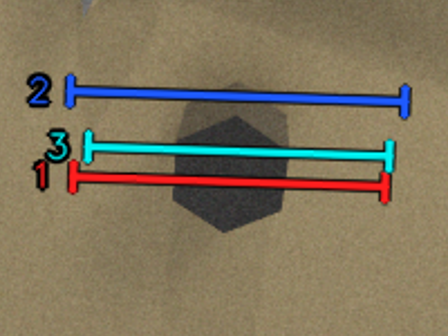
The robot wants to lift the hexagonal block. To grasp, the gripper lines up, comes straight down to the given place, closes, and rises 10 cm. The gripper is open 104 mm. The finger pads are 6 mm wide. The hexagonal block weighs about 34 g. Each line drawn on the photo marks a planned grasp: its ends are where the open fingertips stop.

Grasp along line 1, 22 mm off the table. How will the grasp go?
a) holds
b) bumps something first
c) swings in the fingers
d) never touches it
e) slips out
a
